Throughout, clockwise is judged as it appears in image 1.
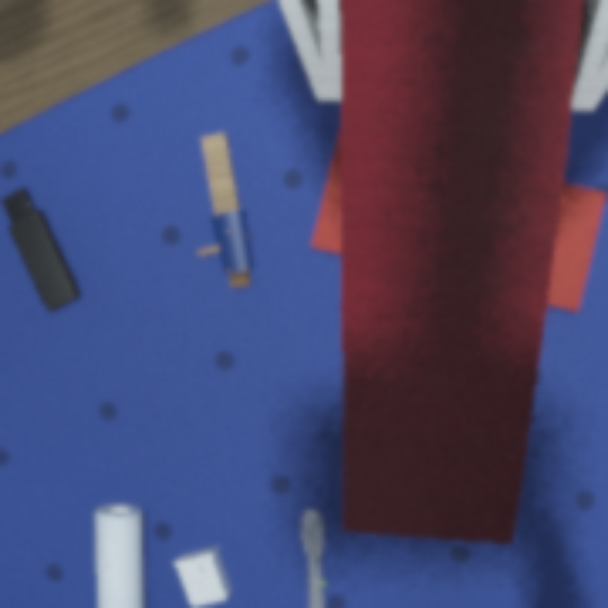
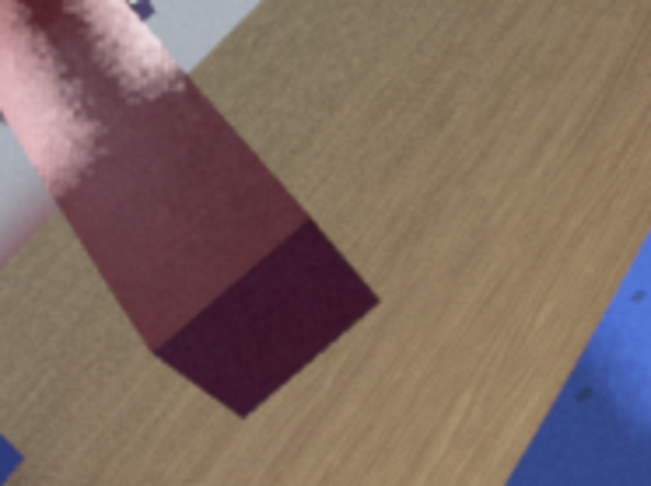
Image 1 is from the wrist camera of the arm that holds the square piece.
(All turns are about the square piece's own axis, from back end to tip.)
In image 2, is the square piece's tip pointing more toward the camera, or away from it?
Toward
